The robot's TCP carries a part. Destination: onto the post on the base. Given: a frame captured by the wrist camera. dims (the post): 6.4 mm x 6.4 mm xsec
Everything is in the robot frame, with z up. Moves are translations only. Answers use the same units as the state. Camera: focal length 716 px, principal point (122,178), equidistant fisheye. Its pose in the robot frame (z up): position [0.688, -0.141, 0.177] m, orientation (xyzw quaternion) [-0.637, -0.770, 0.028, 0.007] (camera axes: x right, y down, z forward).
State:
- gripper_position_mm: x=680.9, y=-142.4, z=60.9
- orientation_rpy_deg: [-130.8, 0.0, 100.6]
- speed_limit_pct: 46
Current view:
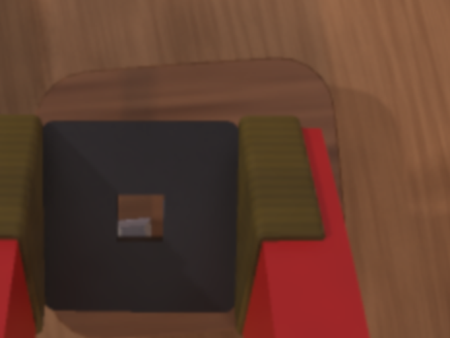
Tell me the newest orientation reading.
[-130.8, 0.0, 100.6]
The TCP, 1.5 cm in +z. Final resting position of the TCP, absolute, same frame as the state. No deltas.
x=680.9, y=-142.4, z=75.9
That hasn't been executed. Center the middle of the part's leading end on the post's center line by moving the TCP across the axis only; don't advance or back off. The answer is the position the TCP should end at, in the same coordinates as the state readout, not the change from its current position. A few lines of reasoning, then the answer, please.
Now at x=680.9, y=-142.4, z=60.9
Move by x=4.4, y=-0.4, z=0.0
x: 680.9 + 4.4 = 685.3
y: -142.4 - 0.4 = -142.8
z: 60.9 + 0.0 = 60.9
So: x=685.3, y=-142.8, z=60.9
